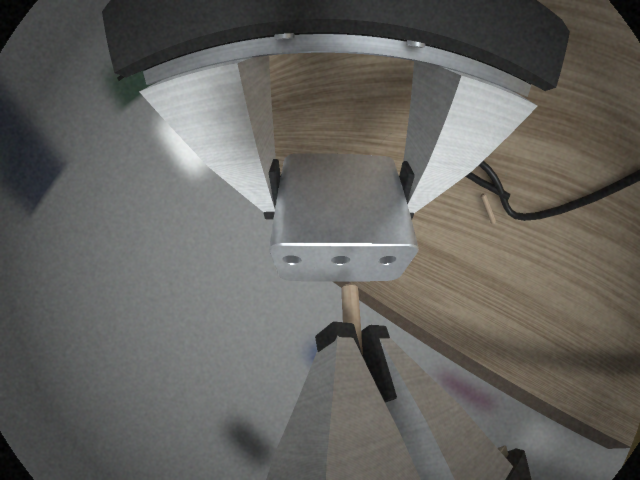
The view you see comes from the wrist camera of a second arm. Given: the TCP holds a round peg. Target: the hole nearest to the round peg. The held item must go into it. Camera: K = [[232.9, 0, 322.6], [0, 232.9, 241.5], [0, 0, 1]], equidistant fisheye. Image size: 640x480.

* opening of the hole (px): (340, 260)
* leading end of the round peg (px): (349, 285)
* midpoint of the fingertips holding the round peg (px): (352, 331)
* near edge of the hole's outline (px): (340, 256)
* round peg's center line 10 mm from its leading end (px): (351, 314)
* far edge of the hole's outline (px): (340, 264)
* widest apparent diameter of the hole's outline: 18 px
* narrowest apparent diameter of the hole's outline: 8 px
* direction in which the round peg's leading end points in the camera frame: [-0.01, -0.84, 0.54]
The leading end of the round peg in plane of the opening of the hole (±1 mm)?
no
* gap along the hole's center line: 8 mm
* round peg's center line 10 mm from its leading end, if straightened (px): (350, 314)
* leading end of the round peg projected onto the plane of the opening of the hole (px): (348, 265)
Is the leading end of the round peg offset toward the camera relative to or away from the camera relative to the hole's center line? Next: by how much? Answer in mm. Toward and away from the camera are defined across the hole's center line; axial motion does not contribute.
4 mm away
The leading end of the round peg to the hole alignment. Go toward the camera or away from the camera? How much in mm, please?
4 mm toward
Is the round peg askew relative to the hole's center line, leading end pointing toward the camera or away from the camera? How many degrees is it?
0°
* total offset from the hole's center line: 5 mm
